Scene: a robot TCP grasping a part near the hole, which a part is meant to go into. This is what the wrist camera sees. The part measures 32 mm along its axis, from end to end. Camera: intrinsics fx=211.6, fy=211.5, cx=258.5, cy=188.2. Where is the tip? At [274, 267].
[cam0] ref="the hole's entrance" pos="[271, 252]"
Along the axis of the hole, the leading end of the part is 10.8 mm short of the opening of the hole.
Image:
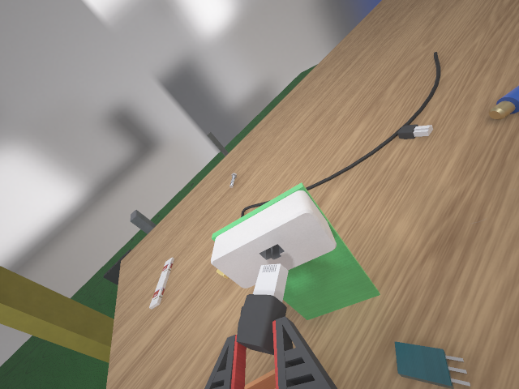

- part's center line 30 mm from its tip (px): [256, 341]
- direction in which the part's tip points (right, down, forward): [0.28, -0.68, 0.67]
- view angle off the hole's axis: 49°
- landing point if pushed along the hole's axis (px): [273, 250]
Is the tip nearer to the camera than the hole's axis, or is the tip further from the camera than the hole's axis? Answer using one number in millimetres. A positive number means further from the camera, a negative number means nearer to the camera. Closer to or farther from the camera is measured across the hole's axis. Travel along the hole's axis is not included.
-1.7
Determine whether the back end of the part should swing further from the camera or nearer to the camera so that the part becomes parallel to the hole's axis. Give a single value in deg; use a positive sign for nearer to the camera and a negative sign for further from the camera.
12
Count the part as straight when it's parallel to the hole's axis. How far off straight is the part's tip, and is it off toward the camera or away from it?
12°, toward the camera
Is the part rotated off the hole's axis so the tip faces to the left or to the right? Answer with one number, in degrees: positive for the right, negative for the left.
18
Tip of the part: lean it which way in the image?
Left
